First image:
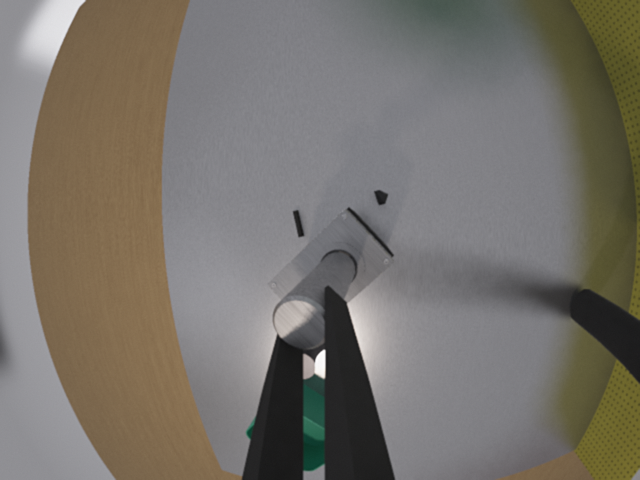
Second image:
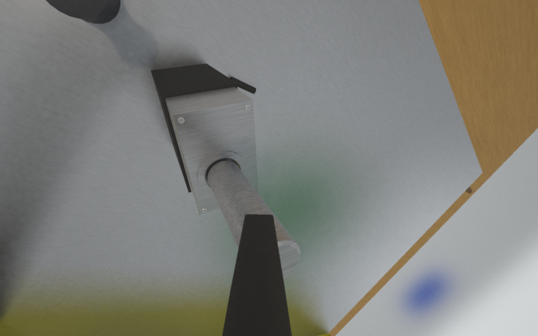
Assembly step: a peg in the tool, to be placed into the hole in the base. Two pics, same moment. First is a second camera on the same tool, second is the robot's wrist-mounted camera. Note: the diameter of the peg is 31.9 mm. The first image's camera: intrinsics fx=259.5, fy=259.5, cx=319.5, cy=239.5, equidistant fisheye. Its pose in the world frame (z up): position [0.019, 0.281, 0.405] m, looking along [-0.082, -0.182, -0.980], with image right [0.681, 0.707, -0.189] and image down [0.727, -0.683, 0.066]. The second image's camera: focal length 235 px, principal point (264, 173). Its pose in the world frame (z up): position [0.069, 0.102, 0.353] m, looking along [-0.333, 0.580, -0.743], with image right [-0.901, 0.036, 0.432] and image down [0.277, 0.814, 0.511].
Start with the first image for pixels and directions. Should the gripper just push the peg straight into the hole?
No. Tilt the peg's back end 3° to the right and 5° toward the top of the picture, pivoting on its tip. Then guide it straight in.
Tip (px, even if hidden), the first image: (338, 268)
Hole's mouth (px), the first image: (338, 268)
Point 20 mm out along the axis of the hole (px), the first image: (335, 272)
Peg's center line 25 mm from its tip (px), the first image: (333, 276)
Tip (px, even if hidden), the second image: (223, 175)
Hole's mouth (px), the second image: (223, 174)
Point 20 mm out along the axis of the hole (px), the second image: (230, 186)
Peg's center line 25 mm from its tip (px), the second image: (231, 188)
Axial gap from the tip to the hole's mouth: 1.5 mm
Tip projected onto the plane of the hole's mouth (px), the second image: (223, 174)
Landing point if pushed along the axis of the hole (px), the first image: (338, 268)

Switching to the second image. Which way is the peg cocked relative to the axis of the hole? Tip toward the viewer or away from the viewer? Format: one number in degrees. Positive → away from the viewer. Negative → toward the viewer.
+6

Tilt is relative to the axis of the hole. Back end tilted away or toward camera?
toward

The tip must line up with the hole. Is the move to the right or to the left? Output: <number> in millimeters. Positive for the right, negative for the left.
0.0
